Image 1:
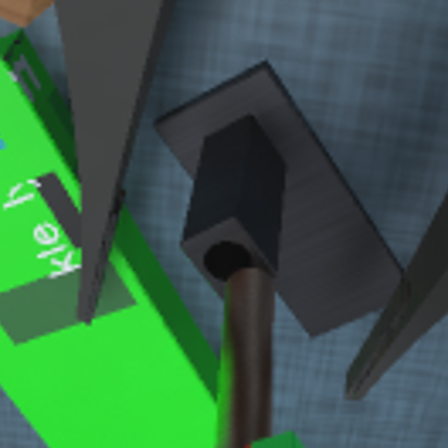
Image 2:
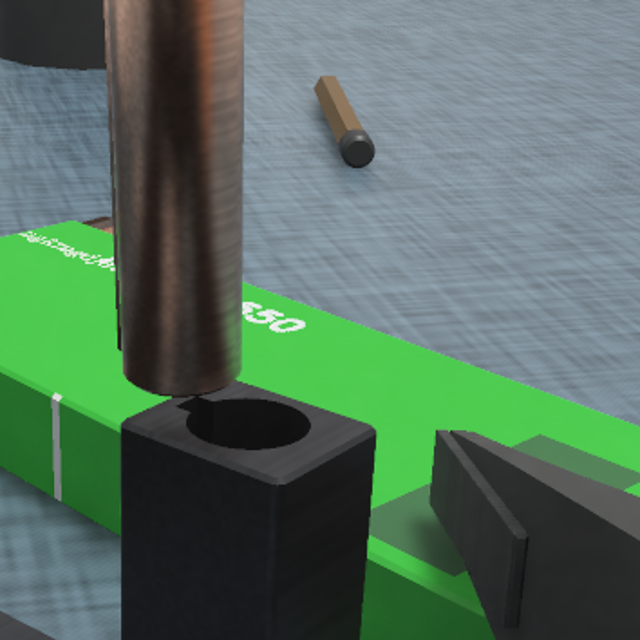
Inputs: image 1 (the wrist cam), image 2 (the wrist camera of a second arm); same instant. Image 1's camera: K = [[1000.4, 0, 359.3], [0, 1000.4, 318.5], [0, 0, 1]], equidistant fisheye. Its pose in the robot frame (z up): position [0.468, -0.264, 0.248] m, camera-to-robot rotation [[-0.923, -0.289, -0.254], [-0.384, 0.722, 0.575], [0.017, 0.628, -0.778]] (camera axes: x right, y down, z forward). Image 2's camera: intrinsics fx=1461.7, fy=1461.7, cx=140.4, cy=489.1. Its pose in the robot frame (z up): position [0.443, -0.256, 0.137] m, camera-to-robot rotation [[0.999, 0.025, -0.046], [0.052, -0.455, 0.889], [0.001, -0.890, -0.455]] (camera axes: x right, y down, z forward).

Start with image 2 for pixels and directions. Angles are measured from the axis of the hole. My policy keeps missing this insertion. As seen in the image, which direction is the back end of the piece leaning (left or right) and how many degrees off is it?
Left, 2 degrees

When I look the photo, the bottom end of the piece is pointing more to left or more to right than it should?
right

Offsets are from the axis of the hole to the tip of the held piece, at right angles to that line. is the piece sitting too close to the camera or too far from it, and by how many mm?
too far from the camera, 2 mm

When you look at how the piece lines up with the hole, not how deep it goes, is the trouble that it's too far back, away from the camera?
Yes

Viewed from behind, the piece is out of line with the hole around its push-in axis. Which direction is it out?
Clockwise

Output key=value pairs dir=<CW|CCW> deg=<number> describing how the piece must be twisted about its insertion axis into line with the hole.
dir=CCW deg=5

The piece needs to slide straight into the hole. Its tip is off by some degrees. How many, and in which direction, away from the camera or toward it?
3 degrees, away from the camera.

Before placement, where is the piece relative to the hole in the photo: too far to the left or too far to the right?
It's too far to the left.
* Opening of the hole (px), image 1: [228, 261]
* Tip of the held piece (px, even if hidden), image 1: [250, 286]
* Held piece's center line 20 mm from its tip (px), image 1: [247, 350]
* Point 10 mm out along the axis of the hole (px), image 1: [223, 293]
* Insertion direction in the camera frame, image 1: [-0.02, -0.63, 0.78]
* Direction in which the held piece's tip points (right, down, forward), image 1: [-0.07, -0.59, 0.80]
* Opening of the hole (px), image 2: [248, 423]
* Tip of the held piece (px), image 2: [182, 373]
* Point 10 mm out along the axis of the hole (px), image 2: [252, 302]
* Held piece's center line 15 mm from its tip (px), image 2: [179, 188]
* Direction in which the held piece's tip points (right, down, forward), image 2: [0.03, 0.86, 0.51]
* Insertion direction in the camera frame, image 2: [0.00, 0.89, 0.46]
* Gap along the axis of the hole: 3 mm
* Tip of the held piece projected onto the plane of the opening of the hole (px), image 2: [181, 413]
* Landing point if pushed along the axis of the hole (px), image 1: [251, 275]

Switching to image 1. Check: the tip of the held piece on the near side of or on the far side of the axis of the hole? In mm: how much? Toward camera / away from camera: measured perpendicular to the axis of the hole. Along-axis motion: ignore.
3 mm to the far side

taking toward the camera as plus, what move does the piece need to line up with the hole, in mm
+3 mm

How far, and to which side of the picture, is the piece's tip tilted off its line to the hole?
2° to the left
